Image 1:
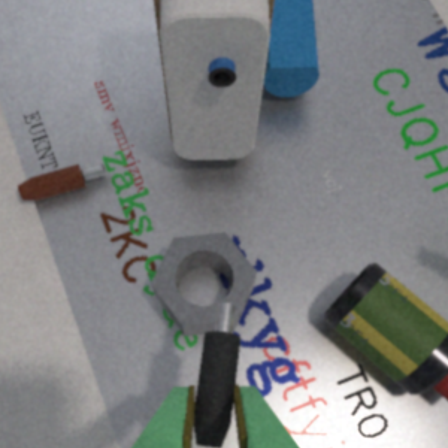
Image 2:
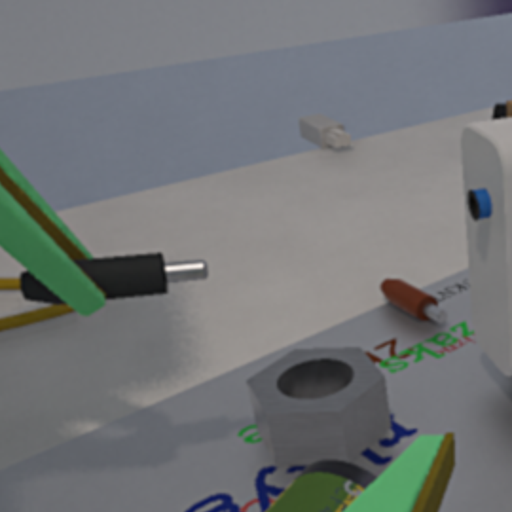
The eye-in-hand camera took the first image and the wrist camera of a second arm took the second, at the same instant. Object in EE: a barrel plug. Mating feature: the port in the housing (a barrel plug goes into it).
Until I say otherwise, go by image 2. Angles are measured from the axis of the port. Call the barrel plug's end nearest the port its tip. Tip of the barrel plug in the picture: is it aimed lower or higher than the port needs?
lower
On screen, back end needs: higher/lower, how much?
Lower, 6°
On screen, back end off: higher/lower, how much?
Higher, 6°
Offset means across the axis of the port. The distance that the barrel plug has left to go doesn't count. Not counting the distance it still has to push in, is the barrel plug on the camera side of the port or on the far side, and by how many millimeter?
On the far side, 1.7 mm.
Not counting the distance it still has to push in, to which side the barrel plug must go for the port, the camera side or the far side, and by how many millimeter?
To the camera side, 1.7 mm.
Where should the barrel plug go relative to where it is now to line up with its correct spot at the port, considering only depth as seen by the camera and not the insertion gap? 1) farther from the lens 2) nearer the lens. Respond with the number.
2
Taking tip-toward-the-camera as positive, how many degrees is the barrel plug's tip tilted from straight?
7 degrees
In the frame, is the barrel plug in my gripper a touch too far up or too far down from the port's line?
down
